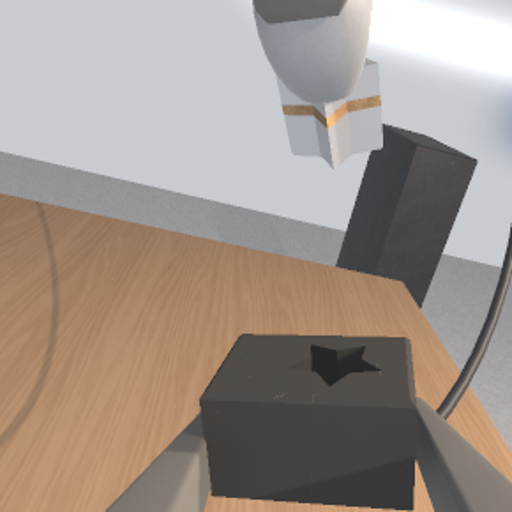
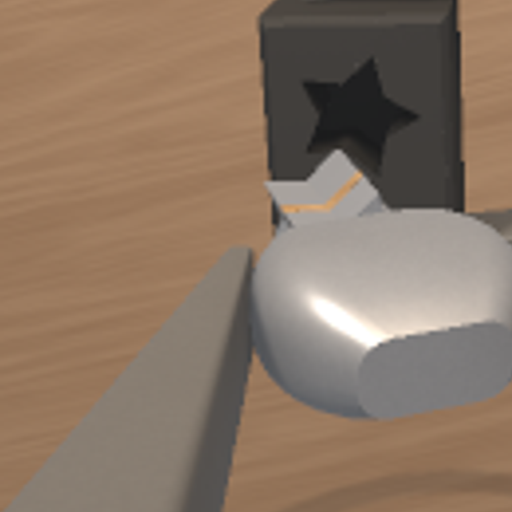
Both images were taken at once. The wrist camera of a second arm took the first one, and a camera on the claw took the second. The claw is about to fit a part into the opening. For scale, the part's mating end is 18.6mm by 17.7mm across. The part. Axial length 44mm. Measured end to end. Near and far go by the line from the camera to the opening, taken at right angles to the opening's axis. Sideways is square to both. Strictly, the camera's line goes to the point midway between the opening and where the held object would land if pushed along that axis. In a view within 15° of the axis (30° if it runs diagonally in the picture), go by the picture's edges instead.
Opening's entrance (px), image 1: (334, 362)
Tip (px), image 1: (338, 144)
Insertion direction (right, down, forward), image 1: [0.05, 0.94, 0.35]
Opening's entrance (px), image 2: (355, 117)
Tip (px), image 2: (317, 210)
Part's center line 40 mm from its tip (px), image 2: (424, 352)
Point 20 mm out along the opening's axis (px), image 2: (337, 153)
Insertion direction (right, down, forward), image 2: [0.19, -0.25, 0.95]
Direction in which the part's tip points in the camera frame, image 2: [-0.28, -0.27, 0.92]
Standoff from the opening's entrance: 51.1 mm
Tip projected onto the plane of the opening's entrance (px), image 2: (367, 106)
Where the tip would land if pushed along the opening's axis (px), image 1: (342, 366)

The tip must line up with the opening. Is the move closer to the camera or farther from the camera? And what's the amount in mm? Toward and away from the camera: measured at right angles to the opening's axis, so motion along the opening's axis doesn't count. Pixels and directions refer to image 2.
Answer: Farther, 3.0 mm

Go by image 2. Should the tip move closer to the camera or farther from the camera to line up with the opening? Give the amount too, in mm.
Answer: Farther, 3.0 mm

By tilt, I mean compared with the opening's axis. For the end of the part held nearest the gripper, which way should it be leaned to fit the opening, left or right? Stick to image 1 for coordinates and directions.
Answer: right
